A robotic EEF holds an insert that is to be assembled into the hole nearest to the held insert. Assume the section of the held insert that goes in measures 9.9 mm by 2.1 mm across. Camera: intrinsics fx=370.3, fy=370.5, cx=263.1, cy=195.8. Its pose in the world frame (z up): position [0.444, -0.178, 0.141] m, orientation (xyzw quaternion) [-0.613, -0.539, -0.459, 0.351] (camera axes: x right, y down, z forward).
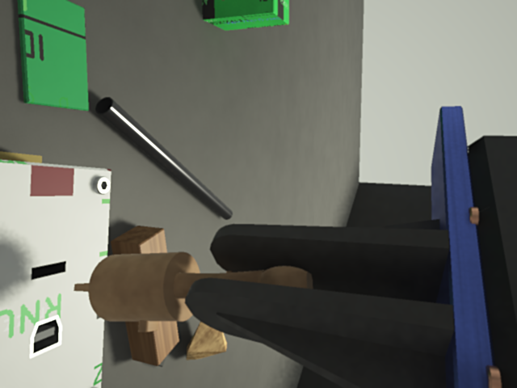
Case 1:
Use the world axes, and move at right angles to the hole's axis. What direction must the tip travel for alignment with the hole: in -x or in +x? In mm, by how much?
4 mm -x
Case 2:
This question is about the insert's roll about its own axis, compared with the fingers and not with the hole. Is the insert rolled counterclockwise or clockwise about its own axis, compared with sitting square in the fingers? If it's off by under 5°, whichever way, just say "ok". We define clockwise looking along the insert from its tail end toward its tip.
Counterclockwise
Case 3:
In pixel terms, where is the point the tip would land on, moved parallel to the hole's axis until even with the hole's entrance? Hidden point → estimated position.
[52, 282]
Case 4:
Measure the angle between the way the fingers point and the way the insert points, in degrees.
10
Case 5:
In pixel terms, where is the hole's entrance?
[49, 270]
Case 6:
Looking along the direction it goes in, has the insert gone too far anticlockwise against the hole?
No
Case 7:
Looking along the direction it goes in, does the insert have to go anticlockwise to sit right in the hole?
Yes
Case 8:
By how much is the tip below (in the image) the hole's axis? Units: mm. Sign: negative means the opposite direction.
3
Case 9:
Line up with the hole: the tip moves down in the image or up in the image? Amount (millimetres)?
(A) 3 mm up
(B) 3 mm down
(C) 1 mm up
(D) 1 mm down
A
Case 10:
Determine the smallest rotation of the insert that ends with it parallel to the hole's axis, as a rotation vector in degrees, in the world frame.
[8, 7, 0]
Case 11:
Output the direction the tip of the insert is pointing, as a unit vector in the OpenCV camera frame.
[-0.97, 0.07, 0.22]
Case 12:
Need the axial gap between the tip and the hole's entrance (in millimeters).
12
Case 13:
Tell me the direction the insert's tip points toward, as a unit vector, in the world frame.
[0.11, -0.14, -0.98]
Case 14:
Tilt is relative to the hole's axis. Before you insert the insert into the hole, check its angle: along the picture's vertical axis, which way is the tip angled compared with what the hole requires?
Down
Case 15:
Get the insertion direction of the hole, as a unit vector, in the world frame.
[0.00, 0.00, -1.00]
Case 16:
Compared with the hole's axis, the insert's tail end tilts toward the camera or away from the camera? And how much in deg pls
4° away
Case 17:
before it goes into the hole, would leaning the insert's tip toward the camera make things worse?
yes
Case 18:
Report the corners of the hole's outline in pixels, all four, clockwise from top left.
[31, 267], [66, 260], [65, 271], [31, 280]
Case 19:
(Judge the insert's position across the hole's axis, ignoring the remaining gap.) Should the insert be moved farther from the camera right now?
No
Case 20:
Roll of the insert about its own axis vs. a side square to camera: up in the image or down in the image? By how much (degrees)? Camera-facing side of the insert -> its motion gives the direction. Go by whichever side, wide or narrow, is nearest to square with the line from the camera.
2° up
